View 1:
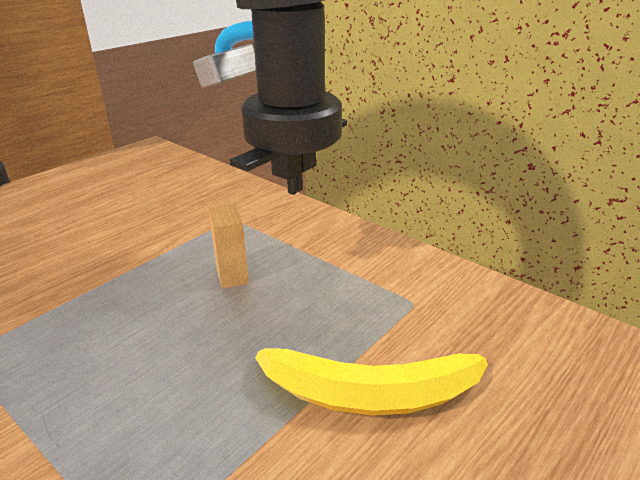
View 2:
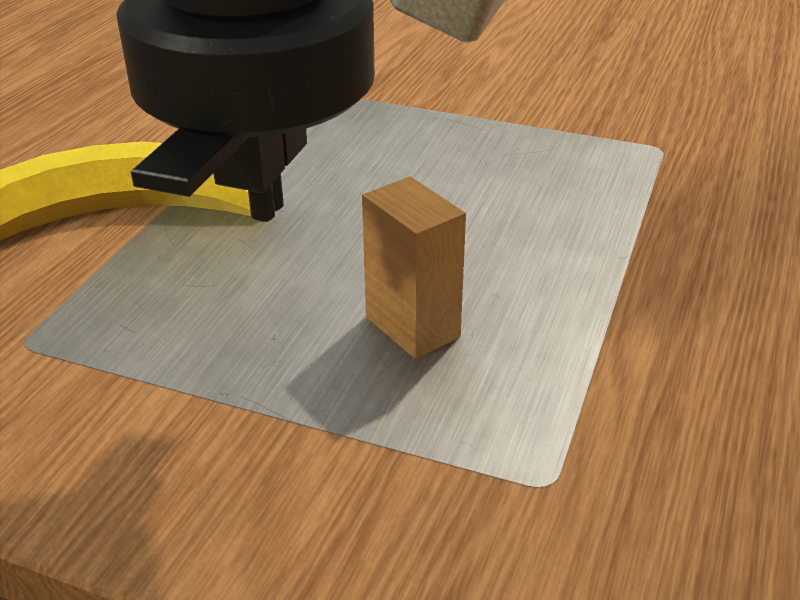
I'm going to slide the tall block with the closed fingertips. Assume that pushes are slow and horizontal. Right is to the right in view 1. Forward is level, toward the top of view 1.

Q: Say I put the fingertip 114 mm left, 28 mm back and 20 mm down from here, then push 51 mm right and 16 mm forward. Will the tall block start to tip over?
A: Yes.
